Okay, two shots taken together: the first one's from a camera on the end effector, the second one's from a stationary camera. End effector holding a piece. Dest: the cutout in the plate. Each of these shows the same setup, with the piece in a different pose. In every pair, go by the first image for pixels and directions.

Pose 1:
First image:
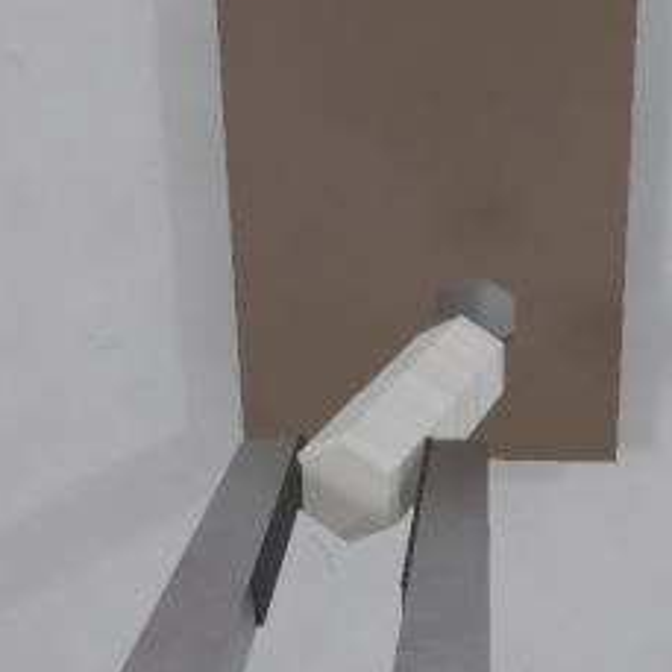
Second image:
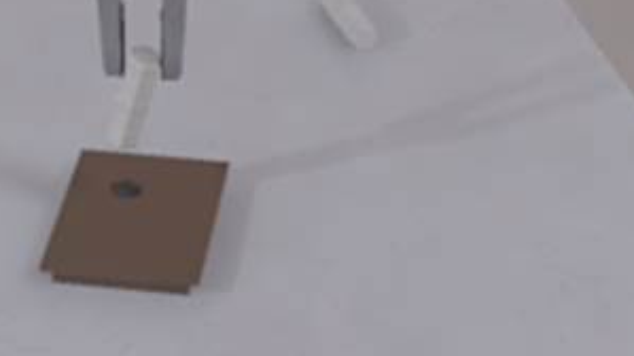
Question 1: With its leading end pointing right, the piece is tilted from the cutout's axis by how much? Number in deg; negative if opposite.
15

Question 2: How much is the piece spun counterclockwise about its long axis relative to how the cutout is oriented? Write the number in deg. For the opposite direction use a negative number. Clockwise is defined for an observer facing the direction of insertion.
2

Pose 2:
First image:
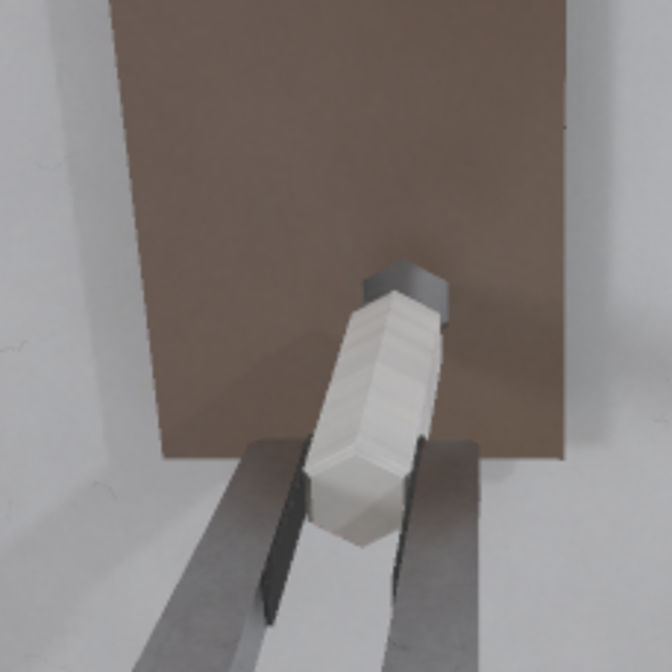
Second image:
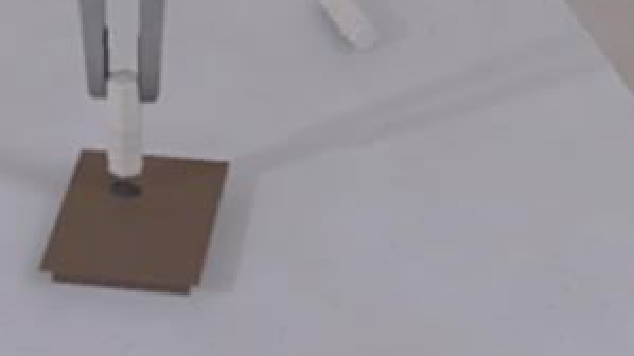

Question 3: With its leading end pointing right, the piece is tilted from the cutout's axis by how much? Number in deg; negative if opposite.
0

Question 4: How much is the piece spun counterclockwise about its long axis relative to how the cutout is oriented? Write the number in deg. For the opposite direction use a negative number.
0
